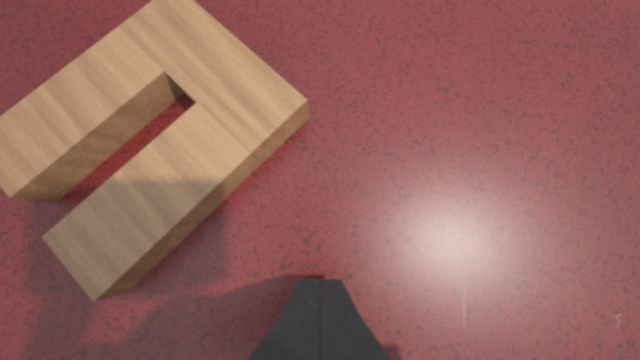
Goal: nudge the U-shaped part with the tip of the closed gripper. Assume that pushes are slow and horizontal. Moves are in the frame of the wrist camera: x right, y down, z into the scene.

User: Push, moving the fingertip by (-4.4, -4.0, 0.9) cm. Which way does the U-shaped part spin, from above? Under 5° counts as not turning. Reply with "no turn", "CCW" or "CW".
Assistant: no turn

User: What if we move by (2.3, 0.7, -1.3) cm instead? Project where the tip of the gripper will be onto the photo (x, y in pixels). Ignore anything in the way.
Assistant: (402, 332)

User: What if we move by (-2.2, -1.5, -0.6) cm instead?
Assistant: (245, 249)
